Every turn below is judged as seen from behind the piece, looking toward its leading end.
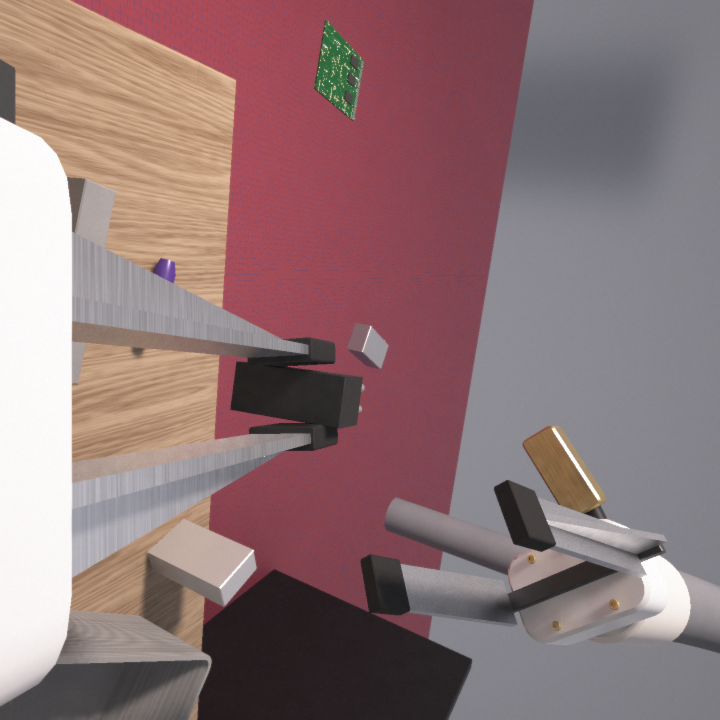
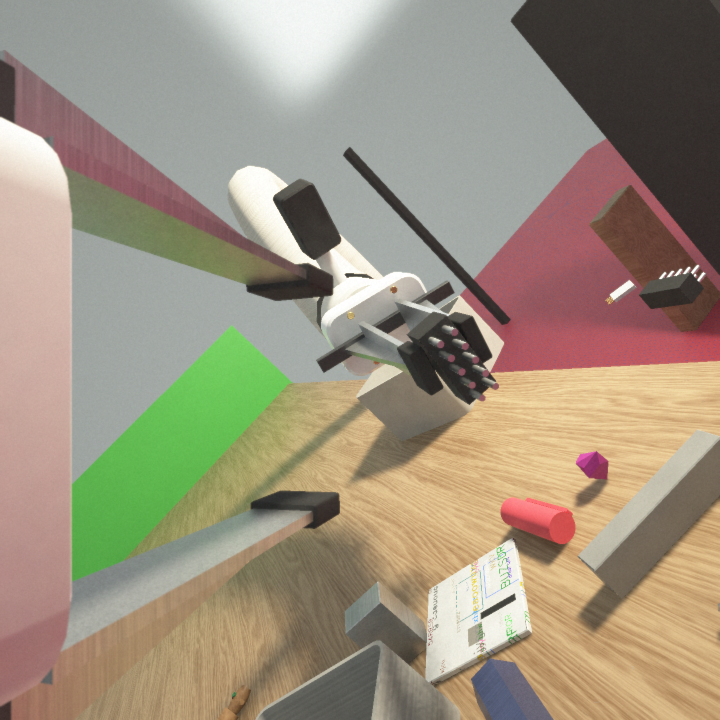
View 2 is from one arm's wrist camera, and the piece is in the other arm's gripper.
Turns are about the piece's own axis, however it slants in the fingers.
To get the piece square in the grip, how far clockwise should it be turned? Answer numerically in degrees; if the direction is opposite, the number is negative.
-10
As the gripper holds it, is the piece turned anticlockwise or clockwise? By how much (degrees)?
10° clockwise
